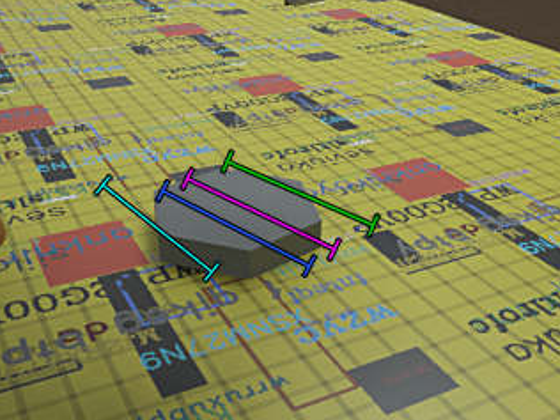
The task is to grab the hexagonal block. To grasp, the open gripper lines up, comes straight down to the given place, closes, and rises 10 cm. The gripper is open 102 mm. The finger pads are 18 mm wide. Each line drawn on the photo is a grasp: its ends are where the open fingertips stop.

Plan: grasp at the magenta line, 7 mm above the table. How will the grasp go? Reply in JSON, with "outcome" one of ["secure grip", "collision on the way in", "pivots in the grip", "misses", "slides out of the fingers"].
{"outcome": "secure grip"}
